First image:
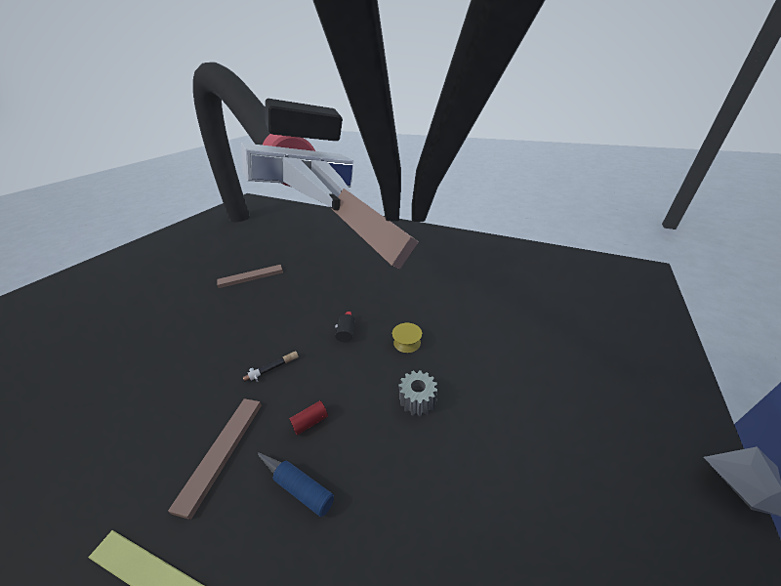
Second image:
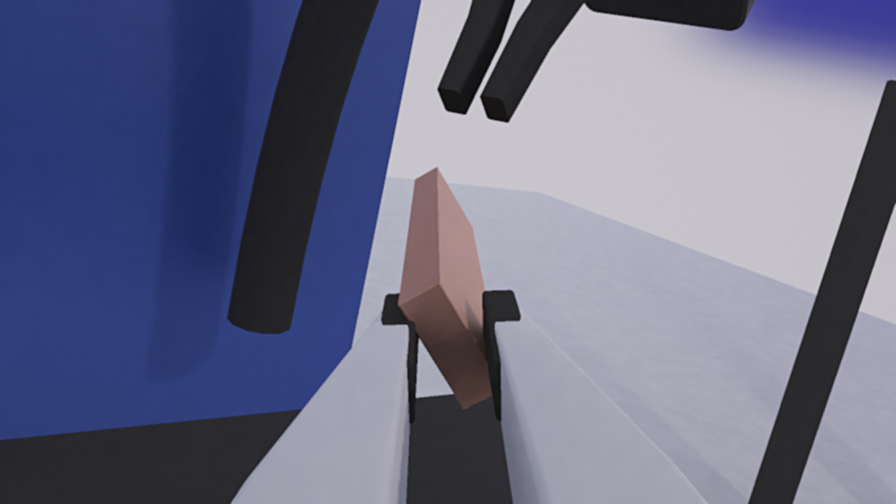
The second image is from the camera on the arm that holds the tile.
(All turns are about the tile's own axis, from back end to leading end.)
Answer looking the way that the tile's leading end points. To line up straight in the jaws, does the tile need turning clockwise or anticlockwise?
Clockwise
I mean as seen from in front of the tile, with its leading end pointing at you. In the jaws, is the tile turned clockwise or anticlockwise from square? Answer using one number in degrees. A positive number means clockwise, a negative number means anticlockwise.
+28
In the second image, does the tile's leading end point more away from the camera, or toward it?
Away
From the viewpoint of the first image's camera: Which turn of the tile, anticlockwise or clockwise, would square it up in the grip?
Anticlockwise
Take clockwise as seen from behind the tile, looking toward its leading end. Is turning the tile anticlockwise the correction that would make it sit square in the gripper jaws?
No
